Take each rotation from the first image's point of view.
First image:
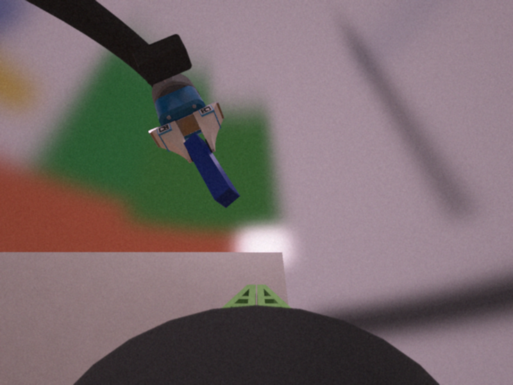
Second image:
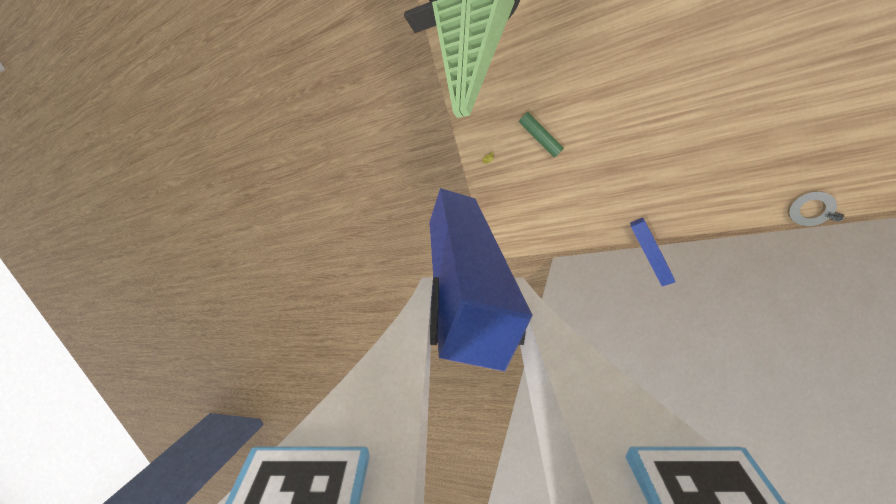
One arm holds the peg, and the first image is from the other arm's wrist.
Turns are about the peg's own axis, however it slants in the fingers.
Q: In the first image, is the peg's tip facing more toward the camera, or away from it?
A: toward

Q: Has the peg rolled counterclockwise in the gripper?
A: yes

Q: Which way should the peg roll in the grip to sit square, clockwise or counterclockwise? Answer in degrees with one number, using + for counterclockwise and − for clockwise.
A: -18
